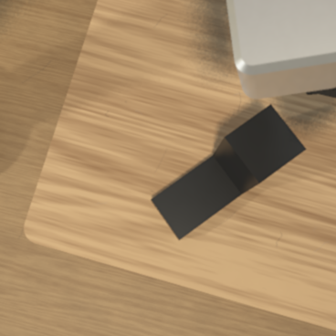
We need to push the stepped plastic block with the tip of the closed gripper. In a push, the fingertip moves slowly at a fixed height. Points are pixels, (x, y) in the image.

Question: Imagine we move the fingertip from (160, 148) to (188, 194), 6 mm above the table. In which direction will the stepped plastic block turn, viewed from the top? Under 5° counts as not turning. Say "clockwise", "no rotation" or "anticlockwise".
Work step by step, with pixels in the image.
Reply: In the image, it goes mostly down.
The center of mass is at (241, 162). Projected to the push's height, it's at (236, 168).
The push's line passes left of the center of mass.
Pushing down, left of the center of mass, turns it counterclockwise.
Answer: anticlockwise
